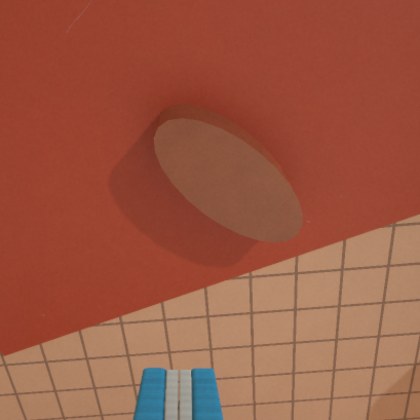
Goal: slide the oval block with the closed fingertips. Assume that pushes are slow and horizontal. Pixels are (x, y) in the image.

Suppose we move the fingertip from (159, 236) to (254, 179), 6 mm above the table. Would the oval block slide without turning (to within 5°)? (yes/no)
no
